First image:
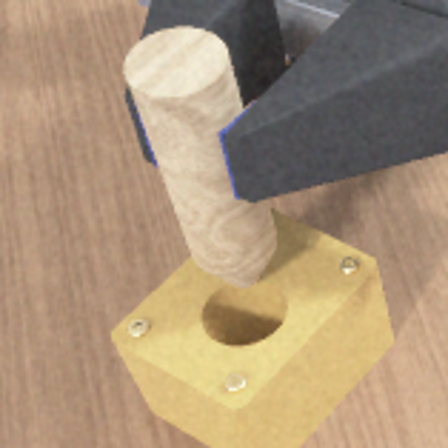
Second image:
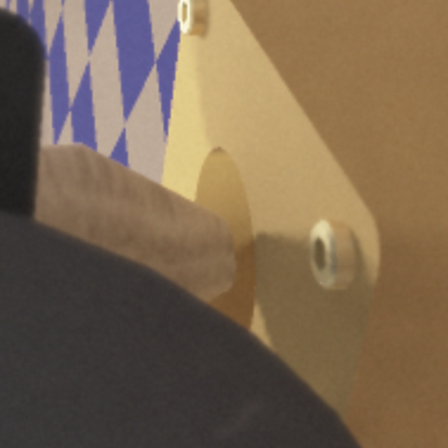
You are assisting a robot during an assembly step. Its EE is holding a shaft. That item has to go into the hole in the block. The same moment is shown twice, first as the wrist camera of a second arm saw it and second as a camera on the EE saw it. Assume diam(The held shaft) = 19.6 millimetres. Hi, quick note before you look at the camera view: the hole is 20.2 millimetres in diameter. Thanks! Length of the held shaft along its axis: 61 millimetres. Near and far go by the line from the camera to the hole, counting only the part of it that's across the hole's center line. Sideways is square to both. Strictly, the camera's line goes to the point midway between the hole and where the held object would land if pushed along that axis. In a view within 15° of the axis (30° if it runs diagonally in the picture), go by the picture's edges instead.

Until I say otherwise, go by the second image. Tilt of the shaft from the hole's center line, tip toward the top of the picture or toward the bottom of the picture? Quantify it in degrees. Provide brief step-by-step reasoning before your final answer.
Tip at x=225, y=252
10 mm back along its center line: x=108, y=253
If it were straight, that would be at x=108, y=248
The difference has a component of 4.9 px toward the bottom of the picture
At about 11.47 px/mm, that's 4.9 / 11.47 = 0.4 mm
Its tail end leans asin(0.4 / 10) = 2° that way, so its tip points toward the top of the picture
Answer: up, 2 degrees
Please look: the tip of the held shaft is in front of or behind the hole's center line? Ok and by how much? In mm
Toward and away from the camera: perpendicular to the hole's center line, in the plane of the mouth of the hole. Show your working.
The second image: tip at x=225, y=252, hole at x=221, y=254
The first image: tip at x=244, y=277, hole at x=244, y=312
Let g be the gap along the axis, d the offset away from the second image's camera, and s the offset downward in the second image
s ≈ -0.2 mm
In the second image it looks -0.3 mm out along the axis: 0.96 g + 0.27 d = -0.3
In the first image it looks 7.5 mm out along the axis: 0.69 g - 0.68 d - 0.26 s = 7.5
Solving: g = 2.2 mm, d = -8.8 mm
Answer: in front, 8.8 mm
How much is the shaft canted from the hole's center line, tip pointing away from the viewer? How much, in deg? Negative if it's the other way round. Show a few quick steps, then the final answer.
If it were straight, the shaft would be seen about 74° from end-on
It's seen about 76° from end-on
Its tail end leans 76 - 74 = 2° away from the viewer, so its tip points toward the viewer
Answer: -2
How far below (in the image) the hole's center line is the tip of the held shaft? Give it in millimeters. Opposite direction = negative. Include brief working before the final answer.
Tip at x=225, y=252, hole at x=221, y=254
Gap along the axis ≈ 2.1 mm
Pushed straight in, it lands at x=250, y=253
Its miss has a component of 1.9 px toward the top of the picture
Scale that way ≈ 11.18 px/mm
Offset = 1.9 / 11.18 = 0.2 mm
Answer: -0.2
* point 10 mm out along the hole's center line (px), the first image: x=233, y=283
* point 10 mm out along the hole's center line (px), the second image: x=113, y=250
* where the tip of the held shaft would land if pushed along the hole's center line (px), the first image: x=247, y=283
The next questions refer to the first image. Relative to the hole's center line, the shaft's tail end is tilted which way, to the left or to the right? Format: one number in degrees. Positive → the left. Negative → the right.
-2
